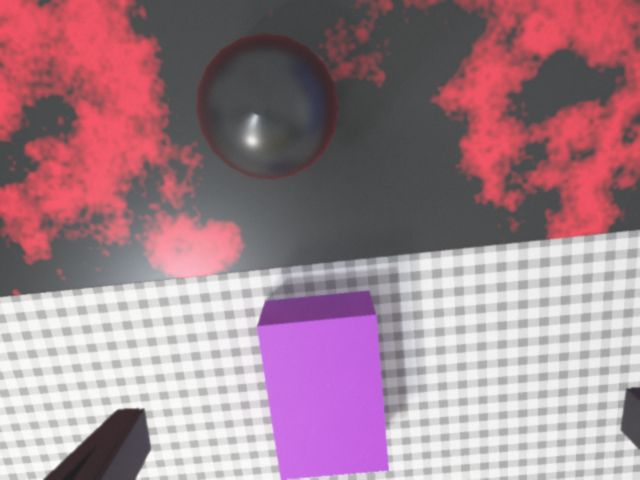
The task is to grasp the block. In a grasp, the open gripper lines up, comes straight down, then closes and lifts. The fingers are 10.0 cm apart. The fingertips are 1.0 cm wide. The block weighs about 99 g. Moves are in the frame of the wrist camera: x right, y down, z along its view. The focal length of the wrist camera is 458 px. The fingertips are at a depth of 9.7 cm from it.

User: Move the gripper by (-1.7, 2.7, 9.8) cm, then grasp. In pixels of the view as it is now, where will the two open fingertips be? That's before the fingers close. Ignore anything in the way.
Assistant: (194, 396) and (429, 386)

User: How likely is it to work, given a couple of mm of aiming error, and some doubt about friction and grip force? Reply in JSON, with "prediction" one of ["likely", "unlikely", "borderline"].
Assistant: {"prediction": "unlikely"}
